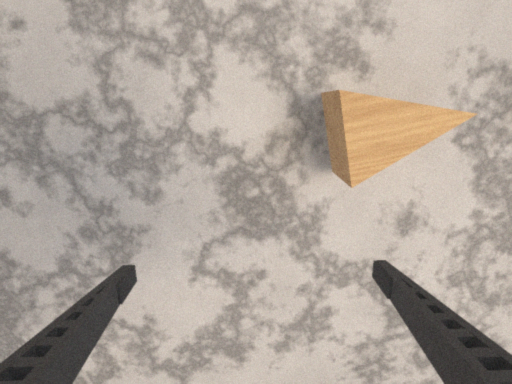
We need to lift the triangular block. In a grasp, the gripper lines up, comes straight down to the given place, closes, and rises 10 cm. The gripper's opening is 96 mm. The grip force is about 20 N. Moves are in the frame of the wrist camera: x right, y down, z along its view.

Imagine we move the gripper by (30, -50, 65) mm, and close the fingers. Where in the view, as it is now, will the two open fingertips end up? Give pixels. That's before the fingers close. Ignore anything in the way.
(226, 164) and (381, 162)

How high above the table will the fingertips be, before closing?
10 mm

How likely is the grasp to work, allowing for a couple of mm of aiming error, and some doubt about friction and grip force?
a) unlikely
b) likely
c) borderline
a

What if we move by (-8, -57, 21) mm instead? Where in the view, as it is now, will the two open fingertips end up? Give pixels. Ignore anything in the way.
(137, 140) and (338, 137)

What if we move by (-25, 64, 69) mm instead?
(138, 345) and (290, 341)
